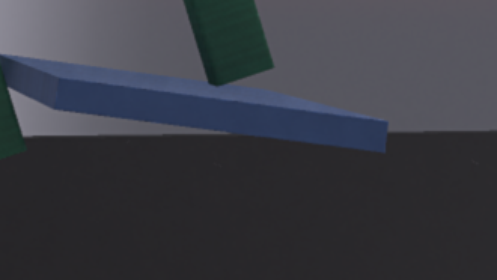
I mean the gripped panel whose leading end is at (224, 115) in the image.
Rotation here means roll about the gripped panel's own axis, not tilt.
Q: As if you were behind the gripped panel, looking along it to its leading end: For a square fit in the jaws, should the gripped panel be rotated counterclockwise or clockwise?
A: clockwise
